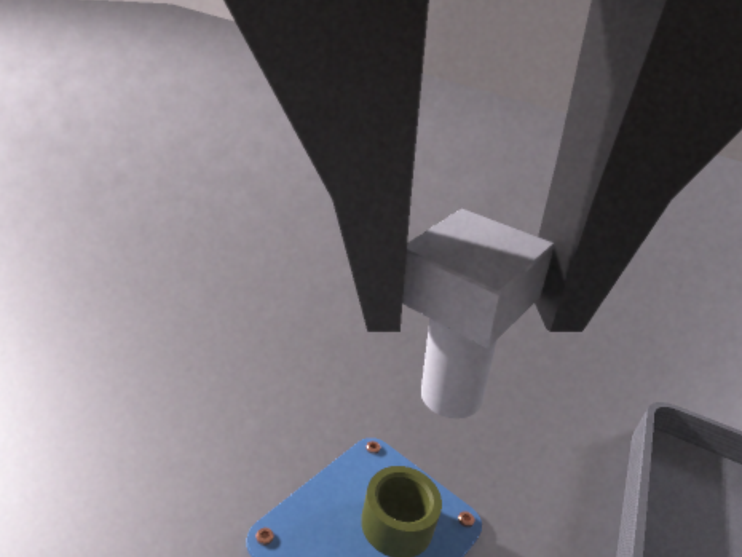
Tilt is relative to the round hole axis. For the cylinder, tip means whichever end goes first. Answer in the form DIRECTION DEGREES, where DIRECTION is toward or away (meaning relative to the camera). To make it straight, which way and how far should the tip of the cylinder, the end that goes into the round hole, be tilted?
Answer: toward 7
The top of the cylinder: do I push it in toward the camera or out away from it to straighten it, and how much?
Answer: Out away from the camera, 7 degrees
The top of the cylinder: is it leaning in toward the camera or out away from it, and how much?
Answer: In toward the camera, 7 degrees
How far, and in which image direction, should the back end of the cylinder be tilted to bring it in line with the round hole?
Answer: 5° to the right
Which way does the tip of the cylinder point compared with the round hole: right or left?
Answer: Right
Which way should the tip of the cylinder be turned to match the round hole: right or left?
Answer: Left
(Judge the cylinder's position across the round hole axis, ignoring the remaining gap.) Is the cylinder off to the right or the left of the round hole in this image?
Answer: The right
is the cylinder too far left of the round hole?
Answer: no
